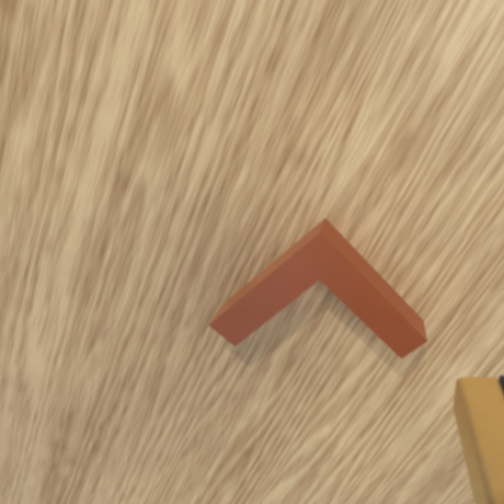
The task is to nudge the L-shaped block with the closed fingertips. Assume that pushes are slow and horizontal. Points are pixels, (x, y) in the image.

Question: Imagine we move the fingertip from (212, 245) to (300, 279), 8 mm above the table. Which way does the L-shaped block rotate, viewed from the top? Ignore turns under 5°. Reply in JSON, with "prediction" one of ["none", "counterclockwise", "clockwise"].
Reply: {"prediction": "none"}
